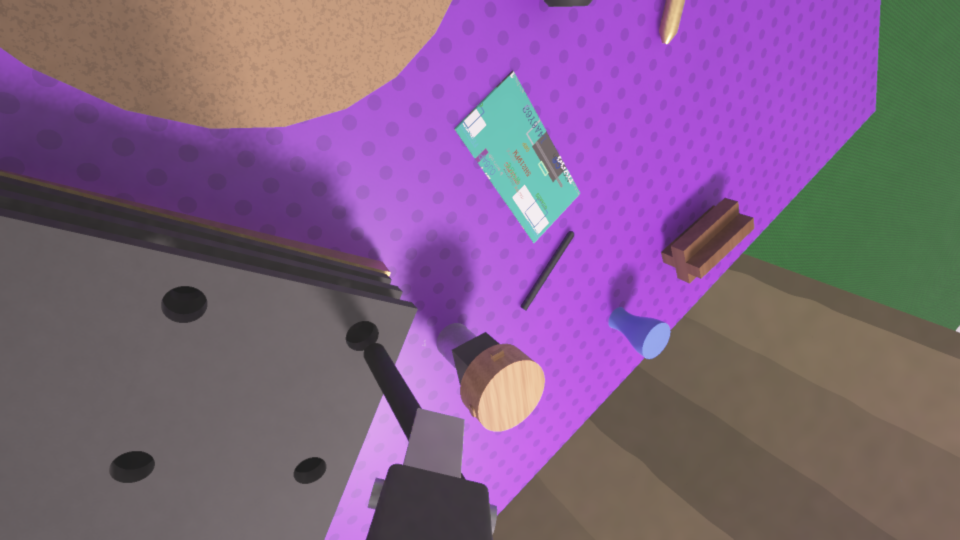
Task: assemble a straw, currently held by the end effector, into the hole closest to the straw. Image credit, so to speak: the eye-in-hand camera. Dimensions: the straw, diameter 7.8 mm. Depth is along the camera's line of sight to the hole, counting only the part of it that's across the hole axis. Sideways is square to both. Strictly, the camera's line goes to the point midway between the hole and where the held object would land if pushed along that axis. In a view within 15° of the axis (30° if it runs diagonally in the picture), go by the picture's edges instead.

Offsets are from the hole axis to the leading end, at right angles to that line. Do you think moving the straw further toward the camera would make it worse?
No
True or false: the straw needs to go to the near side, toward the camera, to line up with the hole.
True
